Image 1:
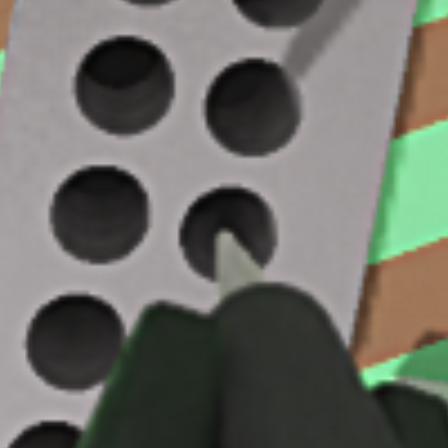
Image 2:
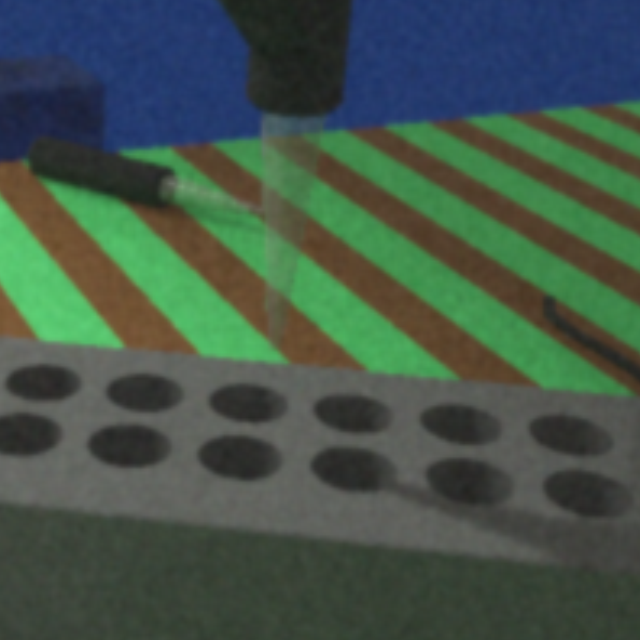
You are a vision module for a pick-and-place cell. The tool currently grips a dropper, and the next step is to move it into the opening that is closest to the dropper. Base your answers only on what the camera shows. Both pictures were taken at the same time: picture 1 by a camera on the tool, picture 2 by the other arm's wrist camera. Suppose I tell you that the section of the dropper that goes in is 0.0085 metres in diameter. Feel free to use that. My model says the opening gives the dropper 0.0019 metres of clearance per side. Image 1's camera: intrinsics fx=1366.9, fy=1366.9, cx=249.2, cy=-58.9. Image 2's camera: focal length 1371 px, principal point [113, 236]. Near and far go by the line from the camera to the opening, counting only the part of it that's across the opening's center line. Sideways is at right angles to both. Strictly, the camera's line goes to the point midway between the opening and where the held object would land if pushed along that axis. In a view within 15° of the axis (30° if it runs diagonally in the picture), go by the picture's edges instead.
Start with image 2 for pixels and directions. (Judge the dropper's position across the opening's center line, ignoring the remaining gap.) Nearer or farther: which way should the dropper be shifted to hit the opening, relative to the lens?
Nearer

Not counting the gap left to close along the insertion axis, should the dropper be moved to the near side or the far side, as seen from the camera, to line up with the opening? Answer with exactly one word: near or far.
near

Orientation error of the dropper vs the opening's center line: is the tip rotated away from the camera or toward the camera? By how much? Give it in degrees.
0 degrees

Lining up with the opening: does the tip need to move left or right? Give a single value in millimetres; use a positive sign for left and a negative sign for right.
3.6

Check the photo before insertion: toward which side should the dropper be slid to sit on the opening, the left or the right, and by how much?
The left, 3.6 mm
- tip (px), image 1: [224, 239]
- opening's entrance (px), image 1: [229, 235]
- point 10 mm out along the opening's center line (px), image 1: [238, 258]
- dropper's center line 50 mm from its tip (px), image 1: [291, 423]
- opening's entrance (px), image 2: [240, 457]
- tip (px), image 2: [274, 348]
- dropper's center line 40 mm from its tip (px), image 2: [296, 66]
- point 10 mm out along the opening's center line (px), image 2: [245, 394]
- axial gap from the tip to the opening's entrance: 16.1 mm
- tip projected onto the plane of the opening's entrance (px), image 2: [266, 449]
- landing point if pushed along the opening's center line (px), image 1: [211, 203]
